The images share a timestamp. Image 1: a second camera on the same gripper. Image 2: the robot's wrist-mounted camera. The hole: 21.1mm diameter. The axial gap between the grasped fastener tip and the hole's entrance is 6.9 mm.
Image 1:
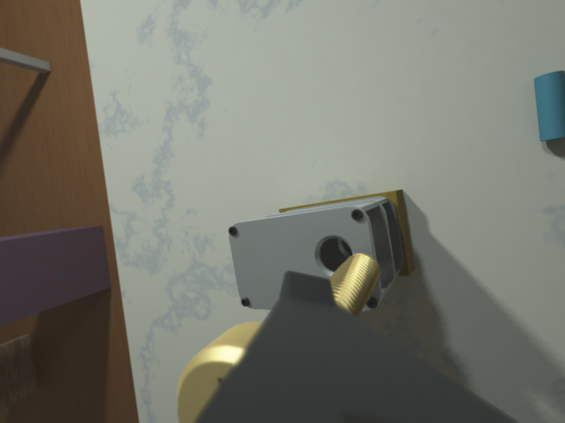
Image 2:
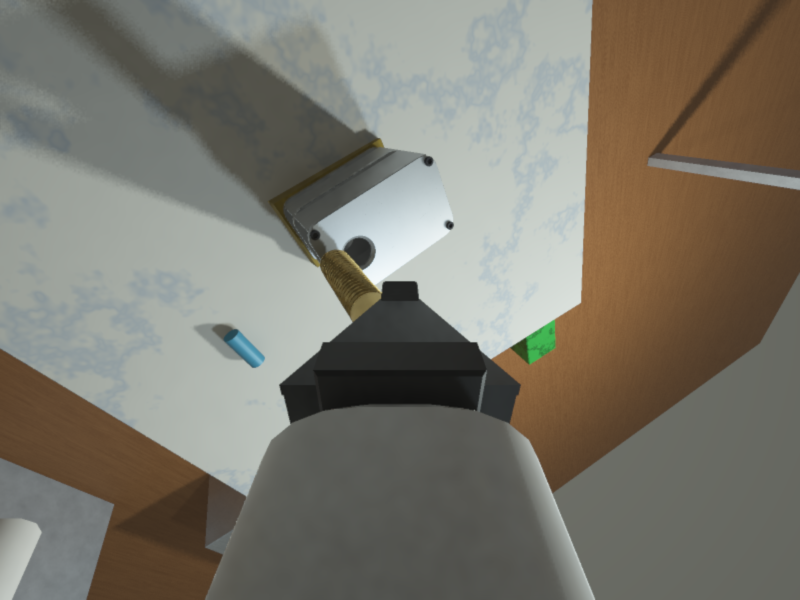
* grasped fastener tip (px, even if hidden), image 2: (335, 263)
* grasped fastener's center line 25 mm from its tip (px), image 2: (346, 279)
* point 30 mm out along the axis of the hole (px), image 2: (377, 269)
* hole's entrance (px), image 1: (334, 256)
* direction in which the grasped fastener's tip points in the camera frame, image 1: [0.43, -0.13, 0.89]
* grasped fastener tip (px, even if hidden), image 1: (362, 270)
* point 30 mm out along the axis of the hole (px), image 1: (313, 269)
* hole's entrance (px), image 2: (358, 253)
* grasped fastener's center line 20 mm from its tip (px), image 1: (353, 282)
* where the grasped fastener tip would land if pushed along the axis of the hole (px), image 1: (365, 267)
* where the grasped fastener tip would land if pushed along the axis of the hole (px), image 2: (331, 260)
